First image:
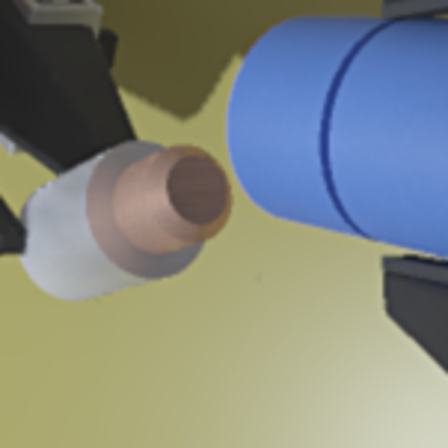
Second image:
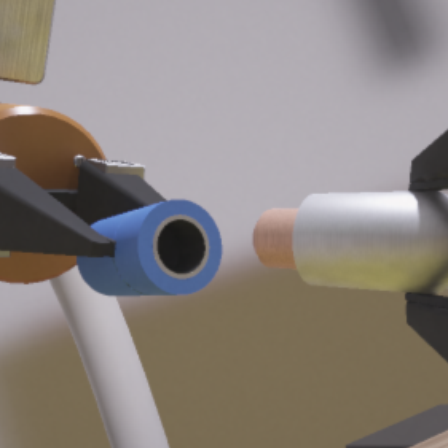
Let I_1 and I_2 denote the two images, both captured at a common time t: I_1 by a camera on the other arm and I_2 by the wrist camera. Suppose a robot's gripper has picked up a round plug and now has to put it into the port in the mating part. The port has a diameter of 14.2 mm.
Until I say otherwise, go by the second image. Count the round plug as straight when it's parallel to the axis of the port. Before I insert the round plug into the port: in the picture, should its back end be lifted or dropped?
Lifted
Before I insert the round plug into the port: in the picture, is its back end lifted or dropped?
Dropped
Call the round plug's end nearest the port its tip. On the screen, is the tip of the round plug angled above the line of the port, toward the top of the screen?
Yes
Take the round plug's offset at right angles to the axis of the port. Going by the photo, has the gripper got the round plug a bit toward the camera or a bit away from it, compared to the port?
A bit away from the camera, 11.4 mm.
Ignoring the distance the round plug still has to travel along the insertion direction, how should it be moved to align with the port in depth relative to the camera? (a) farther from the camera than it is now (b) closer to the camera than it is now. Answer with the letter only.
b
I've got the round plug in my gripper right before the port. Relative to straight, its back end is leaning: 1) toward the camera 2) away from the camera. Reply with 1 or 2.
2
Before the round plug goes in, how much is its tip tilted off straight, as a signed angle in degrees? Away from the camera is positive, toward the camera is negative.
-19°
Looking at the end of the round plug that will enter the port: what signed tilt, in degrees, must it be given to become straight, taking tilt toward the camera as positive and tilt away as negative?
-19°
